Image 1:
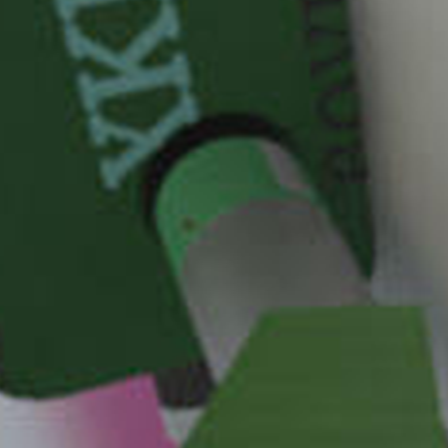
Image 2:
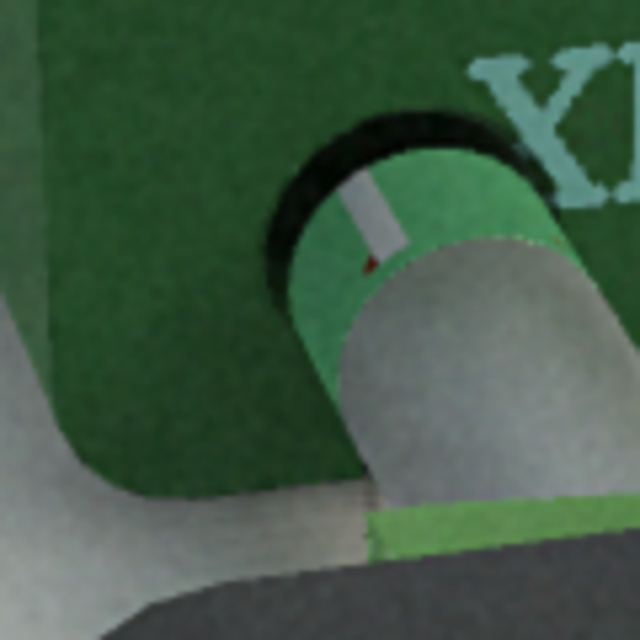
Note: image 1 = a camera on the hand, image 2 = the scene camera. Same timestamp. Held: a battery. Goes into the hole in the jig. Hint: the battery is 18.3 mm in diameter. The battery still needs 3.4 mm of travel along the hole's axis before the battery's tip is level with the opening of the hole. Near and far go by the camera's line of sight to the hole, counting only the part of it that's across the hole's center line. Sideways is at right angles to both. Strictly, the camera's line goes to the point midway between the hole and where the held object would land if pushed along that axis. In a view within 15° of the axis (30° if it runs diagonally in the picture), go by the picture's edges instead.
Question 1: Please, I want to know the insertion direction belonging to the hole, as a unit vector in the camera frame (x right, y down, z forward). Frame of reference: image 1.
[-0.38, -0.61, 0.70]
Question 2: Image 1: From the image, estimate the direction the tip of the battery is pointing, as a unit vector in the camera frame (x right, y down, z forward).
[-0.38, -0.61, 0.70]
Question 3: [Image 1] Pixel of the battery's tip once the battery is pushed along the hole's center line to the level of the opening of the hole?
[227, 190]
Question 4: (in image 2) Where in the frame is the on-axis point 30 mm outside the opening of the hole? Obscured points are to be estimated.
[532, 464]
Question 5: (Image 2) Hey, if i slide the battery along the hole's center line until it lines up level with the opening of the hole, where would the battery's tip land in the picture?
[409, 249]
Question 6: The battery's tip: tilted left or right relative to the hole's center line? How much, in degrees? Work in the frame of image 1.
0 deg
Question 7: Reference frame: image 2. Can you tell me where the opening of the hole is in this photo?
[409, 250]
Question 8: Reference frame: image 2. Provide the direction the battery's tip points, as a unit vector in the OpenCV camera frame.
[-0.24, -0.51, 0.83]
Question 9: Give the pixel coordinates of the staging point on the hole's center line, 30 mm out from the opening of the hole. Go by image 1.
[297, 340]
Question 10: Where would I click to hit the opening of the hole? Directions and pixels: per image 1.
[227, 190]
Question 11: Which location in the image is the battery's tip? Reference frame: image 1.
[234, 205]
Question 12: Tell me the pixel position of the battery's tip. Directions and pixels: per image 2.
[422, 272]
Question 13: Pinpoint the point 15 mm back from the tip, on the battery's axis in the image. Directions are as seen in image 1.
[267, 277]
